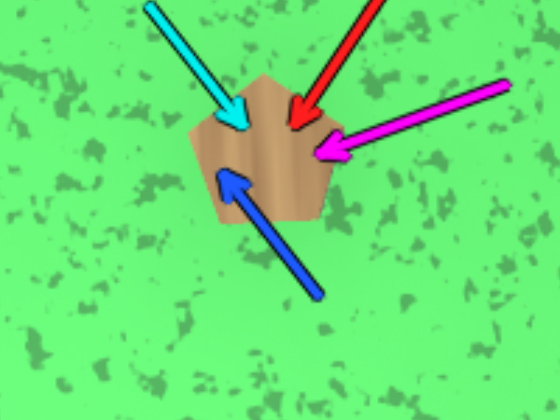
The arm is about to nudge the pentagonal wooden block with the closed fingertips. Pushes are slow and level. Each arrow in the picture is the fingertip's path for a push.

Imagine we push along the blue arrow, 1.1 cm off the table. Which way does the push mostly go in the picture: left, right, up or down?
up

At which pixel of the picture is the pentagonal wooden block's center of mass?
(269, 156)

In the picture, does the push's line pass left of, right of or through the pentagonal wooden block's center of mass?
Left of it

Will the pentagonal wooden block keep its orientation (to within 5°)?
No
